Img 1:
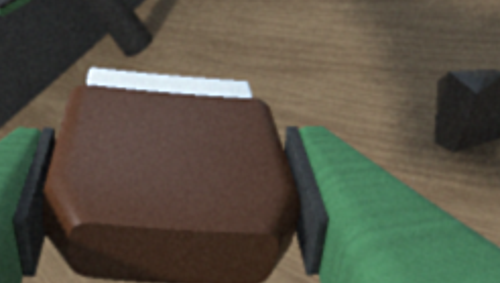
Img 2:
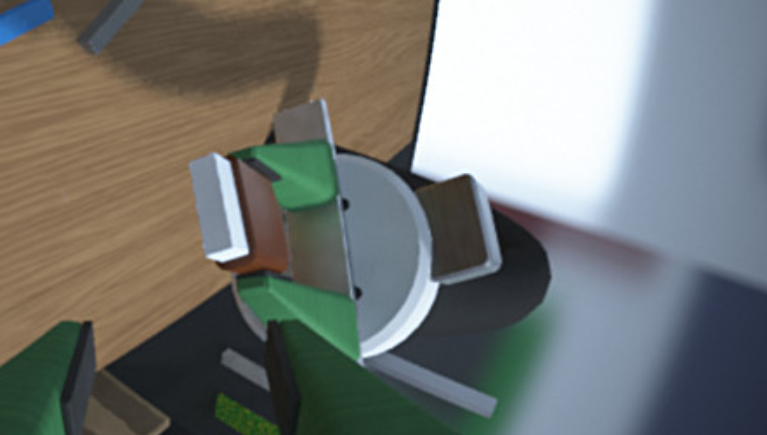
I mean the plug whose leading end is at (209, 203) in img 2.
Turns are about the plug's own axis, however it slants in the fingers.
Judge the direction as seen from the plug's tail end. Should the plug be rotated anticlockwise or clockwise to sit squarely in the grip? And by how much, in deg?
6.7° anticlockwise
